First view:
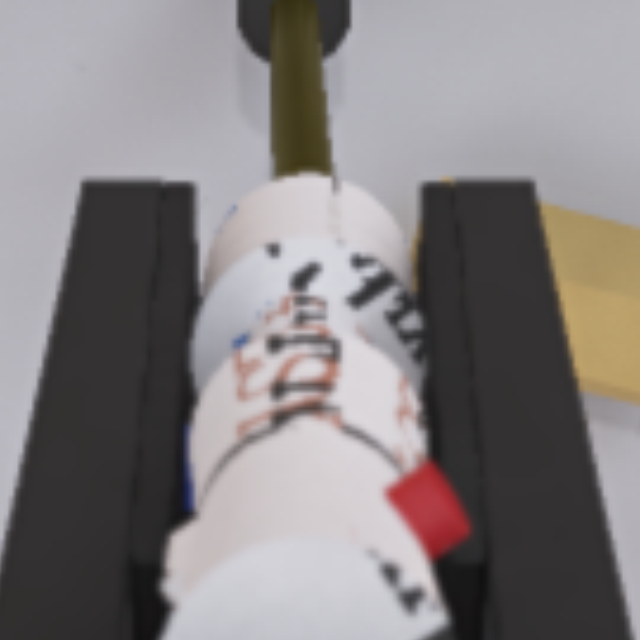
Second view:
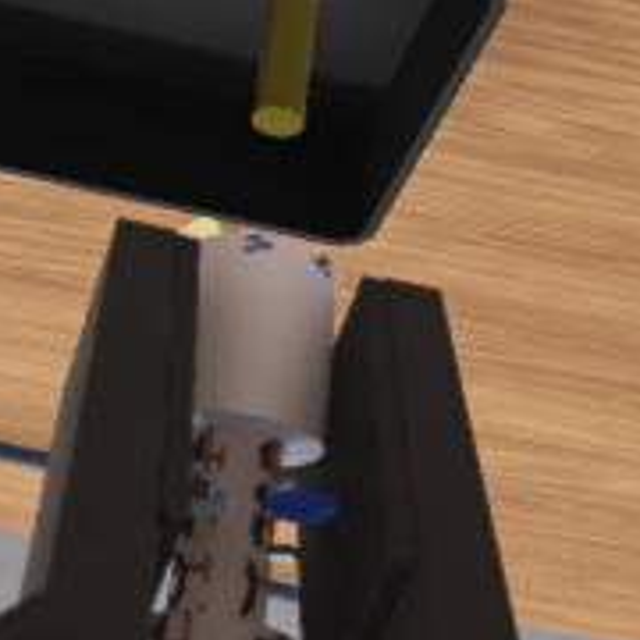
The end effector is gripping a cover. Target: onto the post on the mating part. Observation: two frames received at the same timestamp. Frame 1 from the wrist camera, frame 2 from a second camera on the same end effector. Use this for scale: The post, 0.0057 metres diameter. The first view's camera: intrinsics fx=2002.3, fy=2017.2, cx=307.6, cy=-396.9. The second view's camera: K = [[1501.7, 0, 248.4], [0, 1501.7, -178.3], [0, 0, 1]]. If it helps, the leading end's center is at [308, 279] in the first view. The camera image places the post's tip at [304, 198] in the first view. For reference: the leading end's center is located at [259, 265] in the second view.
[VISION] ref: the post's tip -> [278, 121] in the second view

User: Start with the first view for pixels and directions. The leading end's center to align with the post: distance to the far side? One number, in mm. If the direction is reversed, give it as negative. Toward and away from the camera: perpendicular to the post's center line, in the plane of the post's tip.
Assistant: 0.0

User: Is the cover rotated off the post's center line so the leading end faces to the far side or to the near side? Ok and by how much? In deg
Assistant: far side, 6 degrees

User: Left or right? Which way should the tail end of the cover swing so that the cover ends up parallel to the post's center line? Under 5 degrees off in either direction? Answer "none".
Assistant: none
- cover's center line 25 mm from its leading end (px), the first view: [308, 395]
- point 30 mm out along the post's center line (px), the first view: [312, 349]
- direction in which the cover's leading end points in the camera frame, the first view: [0.00, 0.03, 1.00]
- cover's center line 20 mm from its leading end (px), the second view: [234, 467]
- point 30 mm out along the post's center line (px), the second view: [244, 383]
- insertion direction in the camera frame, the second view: [0.12, -0.71, 0.70]
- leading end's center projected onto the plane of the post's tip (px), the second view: [278, 121]
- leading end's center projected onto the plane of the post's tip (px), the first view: [304, 198]

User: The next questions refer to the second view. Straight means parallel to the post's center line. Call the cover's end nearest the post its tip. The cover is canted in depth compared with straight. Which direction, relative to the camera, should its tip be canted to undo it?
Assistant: Away from the camera

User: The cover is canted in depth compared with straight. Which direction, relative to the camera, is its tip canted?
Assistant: Toward the camera
